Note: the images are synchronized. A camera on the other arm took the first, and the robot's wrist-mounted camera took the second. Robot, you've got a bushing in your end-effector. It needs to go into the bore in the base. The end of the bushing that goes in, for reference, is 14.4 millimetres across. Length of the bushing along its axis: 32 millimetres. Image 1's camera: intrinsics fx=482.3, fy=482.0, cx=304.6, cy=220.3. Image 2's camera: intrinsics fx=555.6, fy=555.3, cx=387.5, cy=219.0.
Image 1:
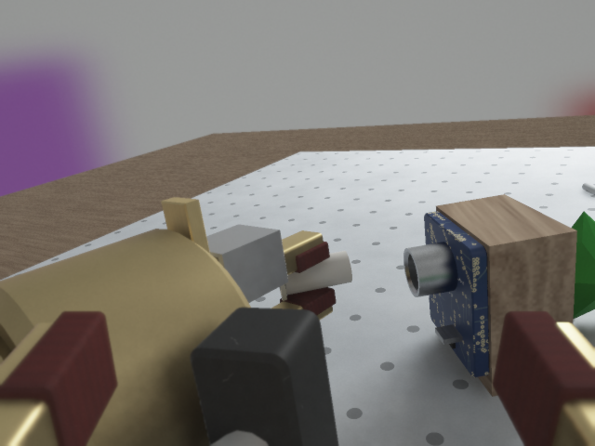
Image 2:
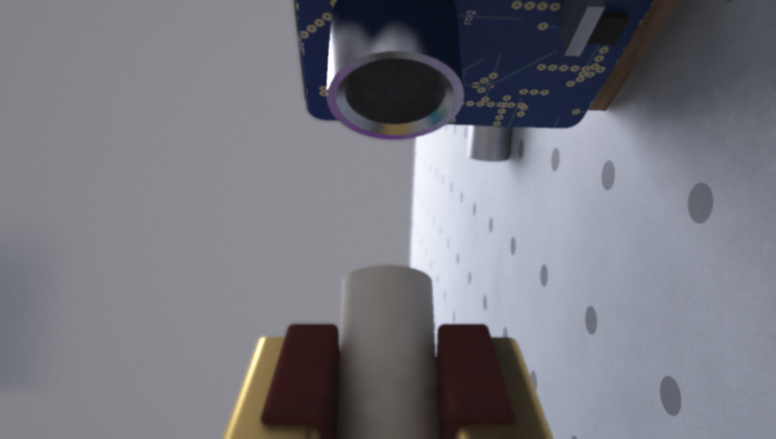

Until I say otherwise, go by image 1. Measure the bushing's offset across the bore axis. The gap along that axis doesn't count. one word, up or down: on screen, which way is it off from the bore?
up

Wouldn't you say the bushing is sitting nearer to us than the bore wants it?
No

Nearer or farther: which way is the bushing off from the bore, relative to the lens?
Farther

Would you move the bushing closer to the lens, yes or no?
Yes

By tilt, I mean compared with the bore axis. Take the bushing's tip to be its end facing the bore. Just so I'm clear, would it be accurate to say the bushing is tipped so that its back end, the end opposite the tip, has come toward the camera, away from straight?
Yes

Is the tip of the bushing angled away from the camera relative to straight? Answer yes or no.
yes
